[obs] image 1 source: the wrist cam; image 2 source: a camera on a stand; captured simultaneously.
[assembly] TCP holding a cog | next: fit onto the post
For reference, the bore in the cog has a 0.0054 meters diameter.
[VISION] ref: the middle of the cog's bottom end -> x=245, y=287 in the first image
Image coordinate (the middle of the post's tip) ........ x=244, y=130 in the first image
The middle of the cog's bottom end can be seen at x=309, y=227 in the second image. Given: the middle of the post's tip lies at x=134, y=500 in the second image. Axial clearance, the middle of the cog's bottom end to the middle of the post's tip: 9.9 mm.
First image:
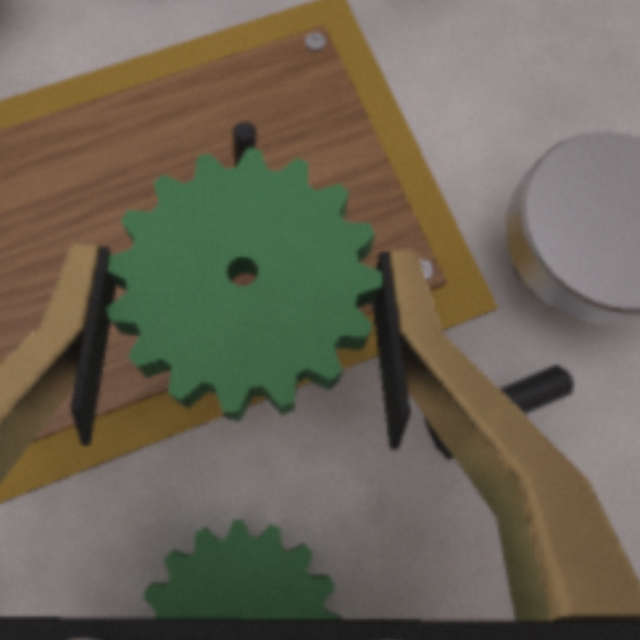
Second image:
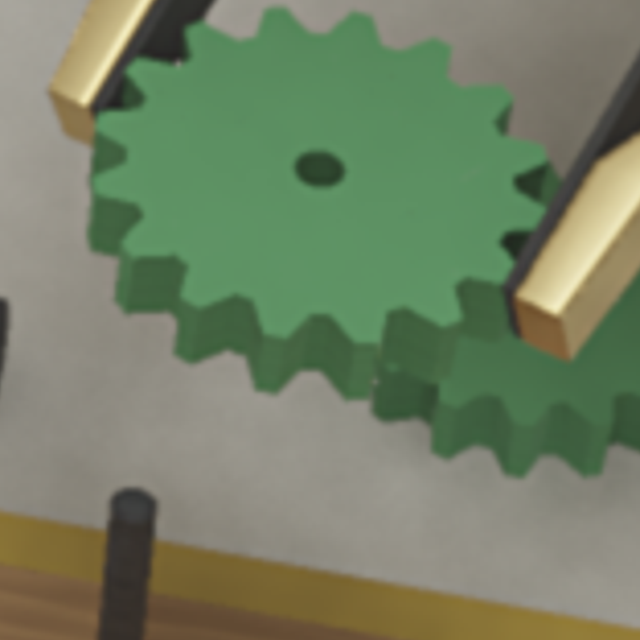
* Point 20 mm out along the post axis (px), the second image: x=147, y=367
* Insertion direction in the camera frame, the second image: [0.07, 0.74, 0.67]
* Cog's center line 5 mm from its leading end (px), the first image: x=244, y=279
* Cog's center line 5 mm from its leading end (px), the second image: x=315, y=196
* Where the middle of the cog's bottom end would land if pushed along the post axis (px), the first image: x=246, y=300
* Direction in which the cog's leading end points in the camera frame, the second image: [0.07, 0.68, 0.73]
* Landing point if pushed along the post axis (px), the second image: x=301, y=292
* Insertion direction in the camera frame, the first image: [-0.02, 0.33, 0.94]
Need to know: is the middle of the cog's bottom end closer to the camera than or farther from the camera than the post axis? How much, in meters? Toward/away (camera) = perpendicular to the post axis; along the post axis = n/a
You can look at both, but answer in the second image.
Farther, 0.034 m
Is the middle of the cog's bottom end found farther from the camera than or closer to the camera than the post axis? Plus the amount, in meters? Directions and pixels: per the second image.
Farther, 0.034 m
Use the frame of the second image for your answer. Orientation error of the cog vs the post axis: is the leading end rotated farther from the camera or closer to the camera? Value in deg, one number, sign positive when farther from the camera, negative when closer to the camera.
4
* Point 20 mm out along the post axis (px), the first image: x=243, y=84
